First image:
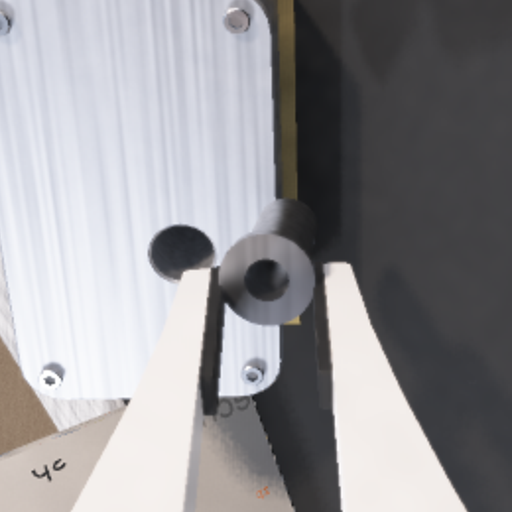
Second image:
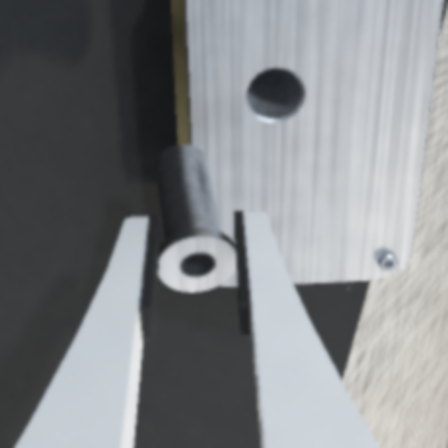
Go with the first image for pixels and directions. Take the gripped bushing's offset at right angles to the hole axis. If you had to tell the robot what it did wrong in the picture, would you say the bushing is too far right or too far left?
I'd say it's too far right.
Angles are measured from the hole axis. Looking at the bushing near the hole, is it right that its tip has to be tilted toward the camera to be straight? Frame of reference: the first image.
Yes
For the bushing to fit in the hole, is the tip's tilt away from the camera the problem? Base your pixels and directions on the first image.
Yes
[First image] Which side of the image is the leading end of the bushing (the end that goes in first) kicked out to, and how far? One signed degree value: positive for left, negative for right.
-7°
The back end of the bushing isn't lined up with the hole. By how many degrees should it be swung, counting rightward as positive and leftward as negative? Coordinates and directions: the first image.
+7°
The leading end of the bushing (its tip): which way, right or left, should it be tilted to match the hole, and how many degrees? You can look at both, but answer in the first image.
Left, 7°
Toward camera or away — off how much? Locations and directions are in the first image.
12 mm toward the camera.
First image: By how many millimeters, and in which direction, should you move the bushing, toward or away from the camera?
12 mm away from the camera
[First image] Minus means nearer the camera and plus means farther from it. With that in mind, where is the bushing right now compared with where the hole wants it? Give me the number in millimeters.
-12 mm
